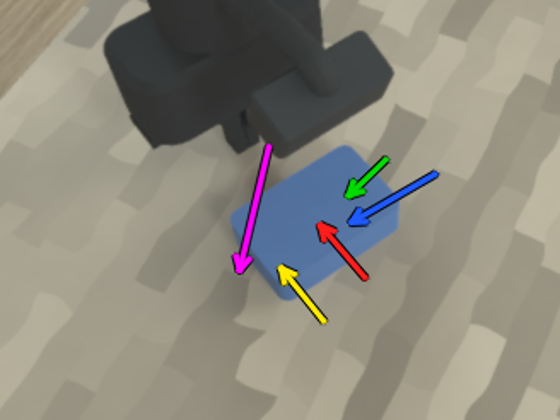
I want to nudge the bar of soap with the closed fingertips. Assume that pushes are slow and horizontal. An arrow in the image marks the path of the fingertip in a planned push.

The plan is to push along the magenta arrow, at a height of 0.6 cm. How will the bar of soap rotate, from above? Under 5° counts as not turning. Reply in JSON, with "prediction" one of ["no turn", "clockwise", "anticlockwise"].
{"prediction": "anticlockwise"}
